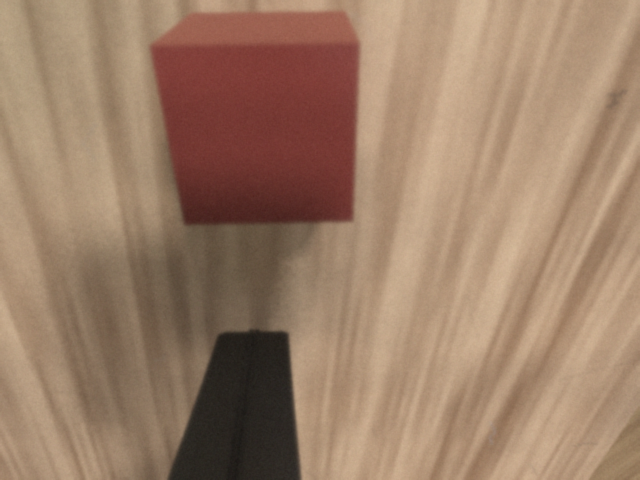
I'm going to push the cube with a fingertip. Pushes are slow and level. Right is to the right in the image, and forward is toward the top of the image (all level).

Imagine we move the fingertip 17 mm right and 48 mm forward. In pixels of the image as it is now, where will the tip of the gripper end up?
(339, 126)

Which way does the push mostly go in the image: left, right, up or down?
up

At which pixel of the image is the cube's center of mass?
(268, 112)

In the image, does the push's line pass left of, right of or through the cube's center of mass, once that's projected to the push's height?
Right of it

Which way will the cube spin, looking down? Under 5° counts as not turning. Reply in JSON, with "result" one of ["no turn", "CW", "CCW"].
{"result": "CCW"}
